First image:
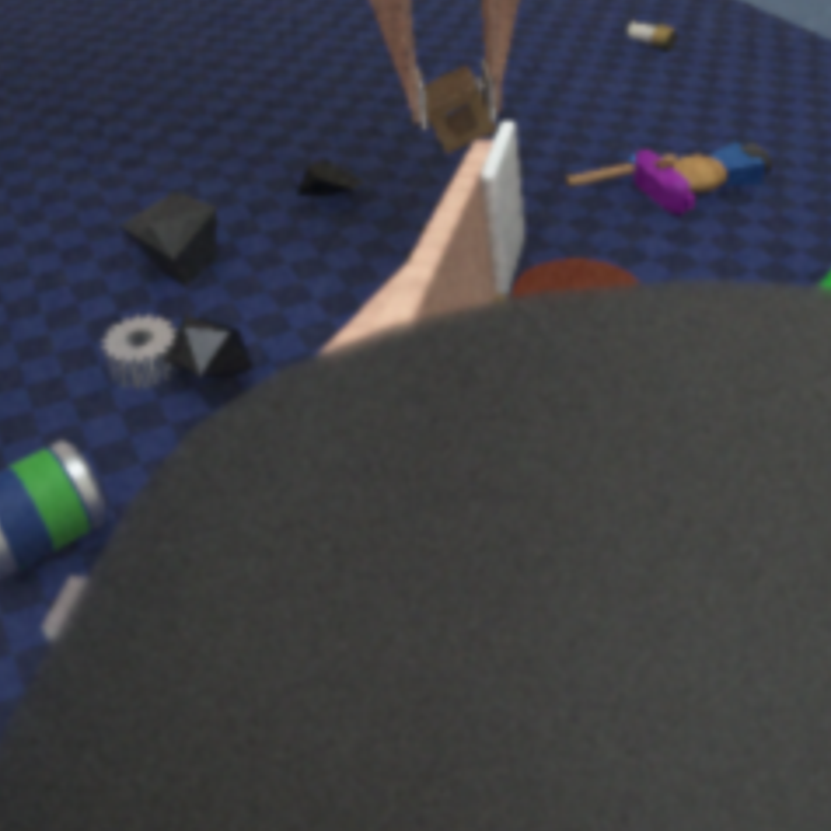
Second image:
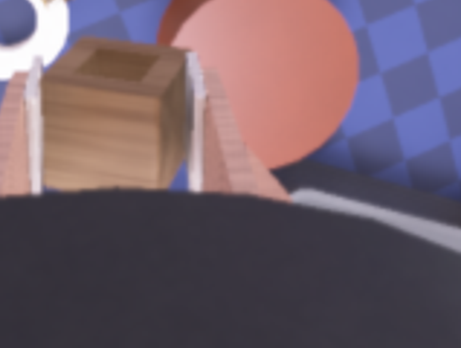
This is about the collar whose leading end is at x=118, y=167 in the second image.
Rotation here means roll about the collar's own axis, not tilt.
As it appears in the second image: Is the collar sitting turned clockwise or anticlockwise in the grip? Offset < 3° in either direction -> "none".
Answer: Clockwise

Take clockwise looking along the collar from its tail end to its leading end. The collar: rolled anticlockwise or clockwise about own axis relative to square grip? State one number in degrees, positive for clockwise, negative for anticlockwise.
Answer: +20

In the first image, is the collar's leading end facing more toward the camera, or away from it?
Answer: Toward
